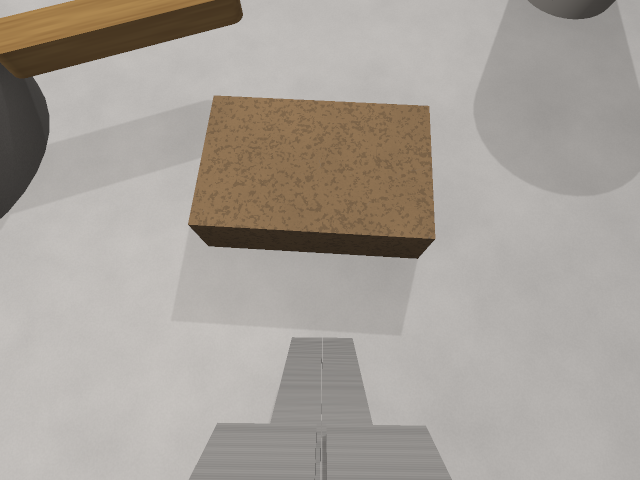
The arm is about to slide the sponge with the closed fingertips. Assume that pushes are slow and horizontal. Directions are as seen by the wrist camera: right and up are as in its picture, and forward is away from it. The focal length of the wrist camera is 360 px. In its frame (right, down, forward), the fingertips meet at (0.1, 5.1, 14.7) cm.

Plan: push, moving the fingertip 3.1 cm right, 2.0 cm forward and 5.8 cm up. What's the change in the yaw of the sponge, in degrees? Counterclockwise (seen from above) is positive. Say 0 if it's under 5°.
19
